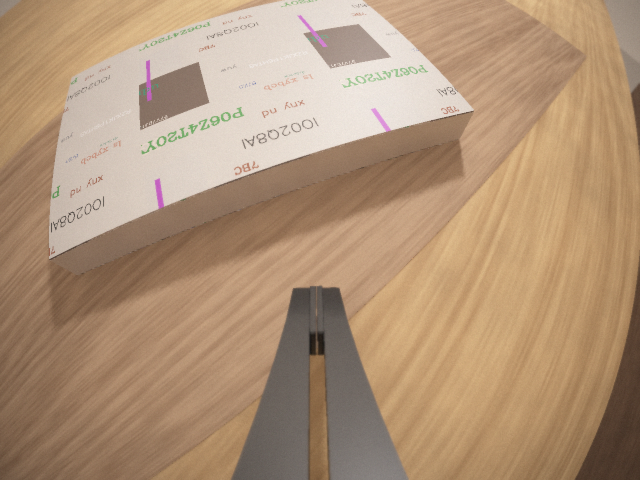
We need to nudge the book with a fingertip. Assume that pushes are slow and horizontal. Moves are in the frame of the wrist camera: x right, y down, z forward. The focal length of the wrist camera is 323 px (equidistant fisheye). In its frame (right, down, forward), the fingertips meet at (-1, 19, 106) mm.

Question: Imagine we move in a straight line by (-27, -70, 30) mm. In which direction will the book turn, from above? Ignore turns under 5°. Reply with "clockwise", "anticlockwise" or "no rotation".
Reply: no rotation

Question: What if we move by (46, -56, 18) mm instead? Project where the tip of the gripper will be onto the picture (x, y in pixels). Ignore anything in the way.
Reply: (428, 150)

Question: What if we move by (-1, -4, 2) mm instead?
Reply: (312, 285)

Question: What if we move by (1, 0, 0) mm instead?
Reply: (317, 297)
